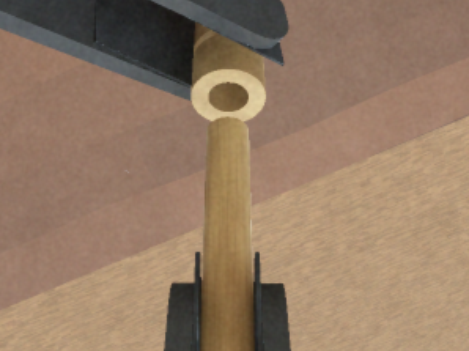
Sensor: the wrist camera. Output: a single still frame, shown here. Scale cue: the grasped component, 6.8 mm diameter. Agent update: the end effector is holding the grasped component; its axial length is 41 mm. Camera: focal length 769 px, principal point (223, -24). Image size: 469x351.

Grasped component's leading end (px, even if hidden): (227, 129)
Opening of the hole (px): (228, 97)
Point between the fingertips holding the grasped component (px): (227, 300)
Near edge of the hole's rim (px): (228, 82)
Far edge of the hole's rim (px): (228, 111)
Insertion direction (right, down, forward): [0.01, -0.57, 0.82]
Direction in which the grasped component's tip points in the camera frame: [0.01, -0.57, 0.82]
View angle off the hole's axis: 44°
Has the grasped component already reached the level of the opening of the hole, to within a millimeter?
No
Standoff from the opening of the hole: 9.5 mm
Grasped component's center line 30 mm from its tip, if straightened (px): (227, 299)
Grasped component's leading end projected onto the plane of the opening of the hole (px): (227, 89)
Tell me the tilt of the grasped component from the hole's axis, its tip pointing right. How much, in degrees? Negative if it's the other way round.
0
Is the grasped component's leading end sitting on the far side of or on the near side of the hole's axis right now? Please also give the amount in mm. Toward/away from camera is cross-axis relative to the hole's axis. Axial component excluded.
Near side, 1.9 mm
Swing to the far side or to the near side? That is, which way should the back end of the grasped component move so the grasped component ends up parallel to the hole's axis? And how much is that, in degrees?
0°
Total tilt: 0°
